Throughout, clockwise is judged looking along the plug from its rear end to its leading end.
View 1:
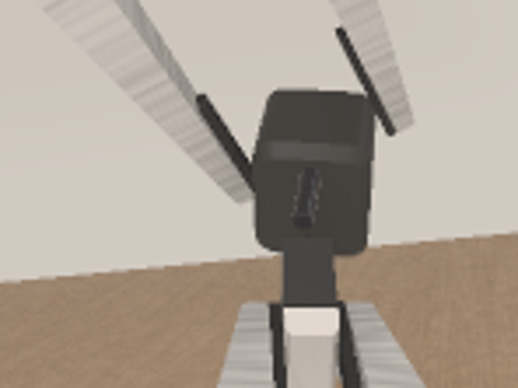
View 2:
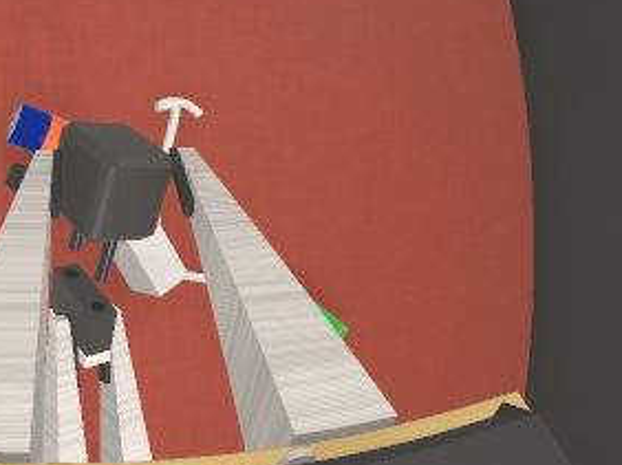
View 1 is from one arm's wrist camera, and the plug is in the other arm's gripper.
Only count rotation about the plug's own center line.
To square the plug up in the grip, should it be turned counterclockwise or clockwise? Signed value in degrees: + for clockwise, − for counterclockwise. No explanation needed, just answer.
+26
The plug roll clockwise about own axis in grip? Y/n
no
